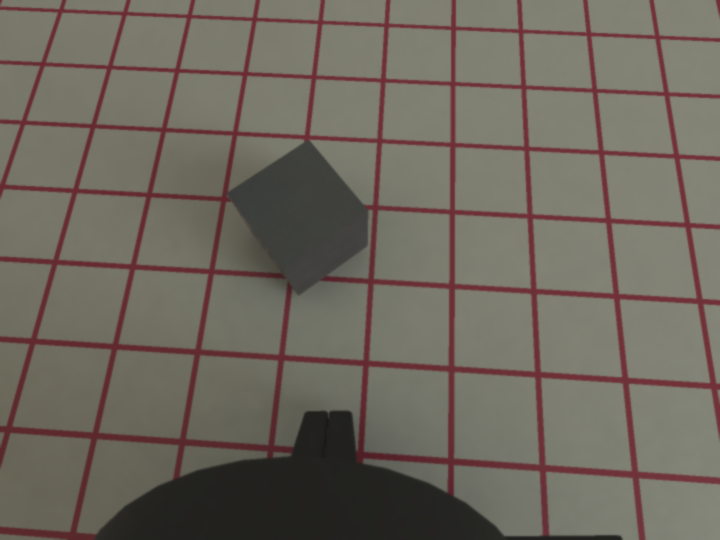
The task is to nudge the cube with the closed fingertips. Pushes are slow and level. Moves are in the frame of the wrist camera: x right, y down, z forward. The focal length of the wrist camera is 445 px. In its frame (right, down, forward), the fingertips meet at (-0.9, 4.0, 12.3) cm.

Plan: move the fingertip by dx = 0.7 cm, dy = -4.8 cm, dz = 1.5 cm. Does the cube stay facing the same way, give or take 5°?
No.
